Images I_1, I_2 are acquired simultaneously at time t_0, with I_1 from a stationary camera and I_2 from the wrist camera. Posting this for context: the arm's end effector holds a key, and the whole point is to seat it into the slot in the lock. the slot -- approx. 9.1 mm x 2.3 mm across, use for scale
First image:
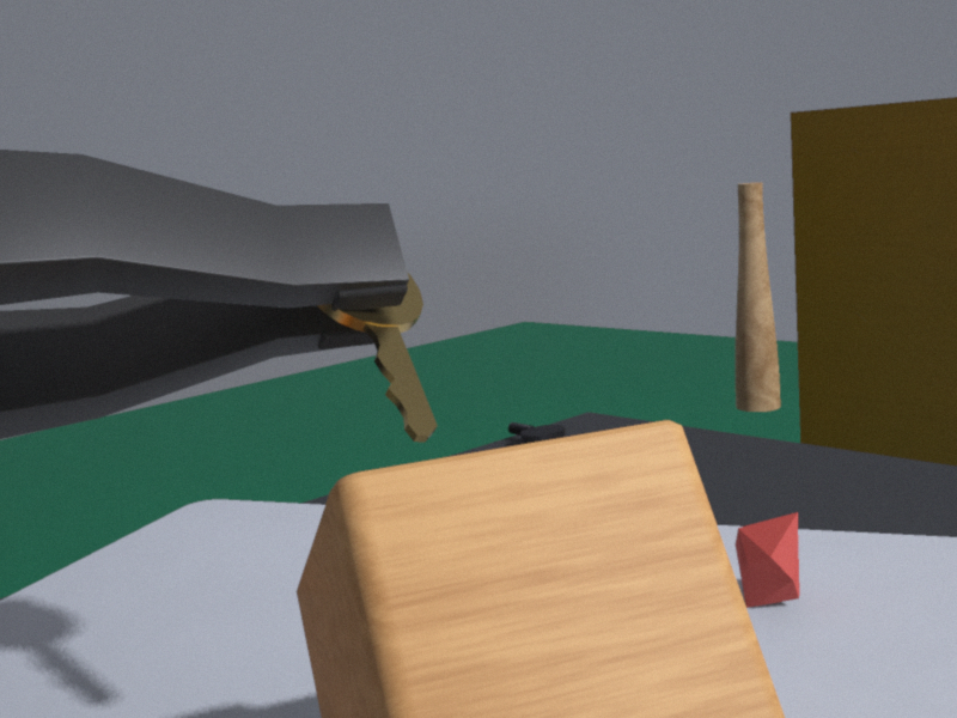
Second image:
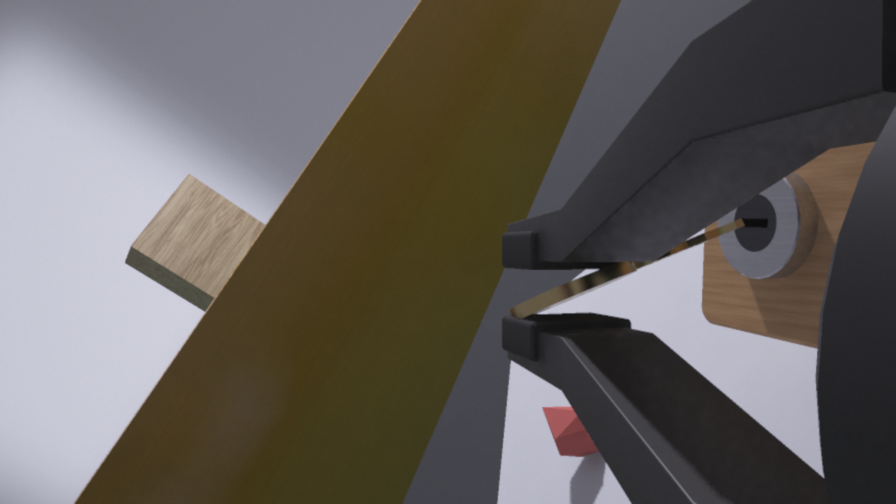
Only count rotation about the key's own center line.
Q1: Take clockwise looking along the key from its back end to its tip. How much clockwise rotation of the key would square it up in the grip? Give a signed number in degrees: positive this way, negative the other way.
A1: 15.0
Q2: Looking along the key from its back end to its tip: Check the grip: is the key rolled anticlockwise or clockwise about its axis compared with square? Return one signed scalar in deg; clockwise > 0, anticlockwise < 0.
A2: -15.0
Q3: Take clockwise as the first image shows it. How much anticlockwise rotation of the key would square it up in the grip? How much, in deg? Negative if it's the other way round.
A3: 15.0
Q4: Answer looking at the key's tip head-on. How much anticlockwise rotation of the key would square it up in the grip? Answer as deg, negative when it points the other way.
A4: 15.0
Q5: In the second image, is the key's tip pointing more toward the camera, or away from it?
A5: Away
